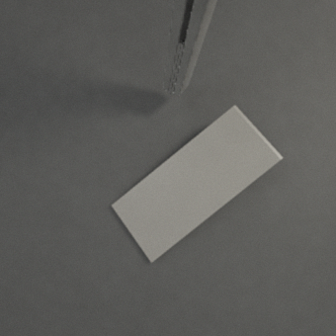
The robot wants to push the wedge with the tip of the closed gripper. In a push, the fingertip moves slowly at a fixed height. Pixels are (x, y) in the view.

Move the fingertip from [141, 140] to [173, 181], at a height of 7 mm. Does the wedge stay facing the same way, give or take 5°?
No.
